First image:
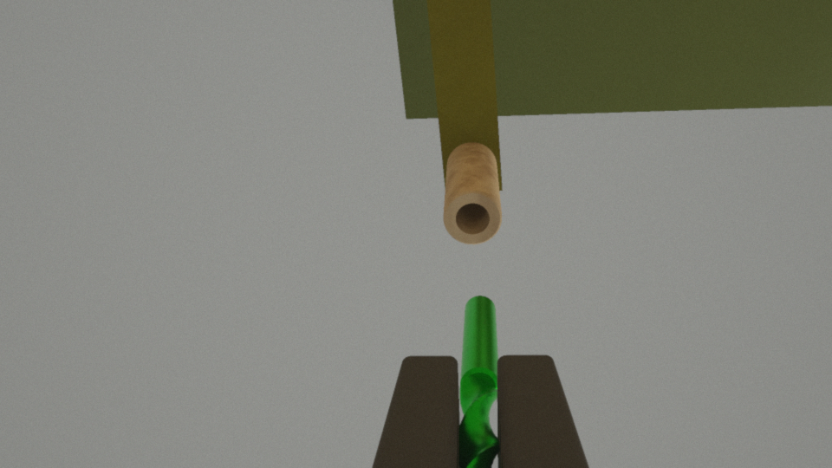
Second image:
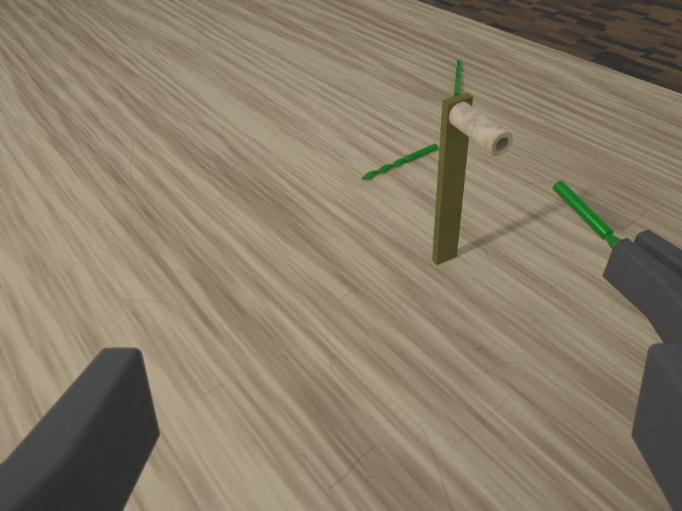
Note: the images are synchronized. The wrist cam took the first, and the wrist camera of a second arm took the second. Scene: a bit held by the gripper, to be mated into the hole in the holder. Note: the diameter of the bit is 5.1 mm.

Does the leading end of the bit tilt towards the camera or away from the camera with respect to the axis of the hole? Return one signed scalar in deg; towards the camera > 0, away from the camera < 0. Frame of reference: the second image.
8

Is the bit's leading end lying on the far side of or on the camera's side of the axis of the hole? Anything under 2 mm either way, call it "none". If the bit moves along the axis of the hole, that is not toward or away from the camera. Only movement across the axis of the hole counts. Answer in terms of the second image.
none

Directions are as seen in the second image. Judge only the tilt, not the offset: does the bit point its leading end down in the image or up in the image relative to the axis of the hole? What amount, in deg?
Up, 8 deg

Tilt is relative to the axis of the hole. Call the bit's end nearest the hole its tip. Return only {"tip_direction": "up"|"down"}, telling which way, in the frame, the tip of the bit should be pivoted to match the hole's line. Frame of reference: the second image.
{"tip_direction": "down"}
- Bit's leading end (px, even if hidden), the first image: (480, 309)
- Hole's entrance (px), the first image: (472, 218)
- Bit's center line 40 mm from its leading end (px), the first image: (479, 423)
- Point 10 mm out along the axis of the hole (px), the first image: (472, 239)
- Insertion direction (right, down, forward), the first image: [0.06, -0.42, 0.91]
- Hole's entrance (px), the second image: (502, 144)
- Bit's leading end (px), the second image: (557, 184)
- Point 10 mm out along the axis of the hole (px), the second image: (516, 154)
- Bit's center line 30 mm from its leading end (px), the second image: (608, 235)
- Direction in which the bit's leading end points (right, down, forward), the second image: [-0.45, -0.71, 0.55]
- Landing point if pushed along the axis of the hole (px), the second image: (500, 143)
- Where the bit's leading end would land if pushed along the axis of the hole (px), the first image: (477, 221)

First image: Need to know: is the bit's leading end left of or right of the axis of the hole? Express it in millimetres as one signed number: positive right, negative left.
1.0
